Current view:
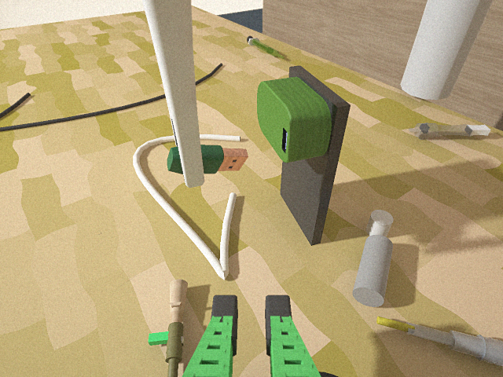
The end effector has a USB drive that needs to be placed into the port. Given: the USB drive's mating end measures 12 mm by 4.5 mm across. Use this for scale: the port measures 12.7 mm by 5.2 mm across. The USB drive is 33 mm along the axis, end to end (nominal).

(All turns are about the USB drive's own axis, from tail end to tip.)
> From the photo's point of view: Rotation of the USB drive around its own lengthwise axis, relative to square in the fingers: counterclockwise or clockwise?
Clockwise

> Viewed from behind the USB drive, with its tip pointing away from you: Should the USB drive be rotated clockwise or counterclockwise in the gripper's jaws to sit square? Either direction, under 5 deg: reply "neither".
Counterclockwise

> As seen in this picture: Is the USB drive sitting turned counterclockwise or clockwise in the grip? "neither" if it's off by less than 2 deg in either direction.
Clockwise

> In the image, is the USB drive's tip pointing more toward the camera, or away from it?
Away

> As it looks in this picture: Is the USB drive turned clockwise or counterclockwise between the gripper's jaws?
Clockwise
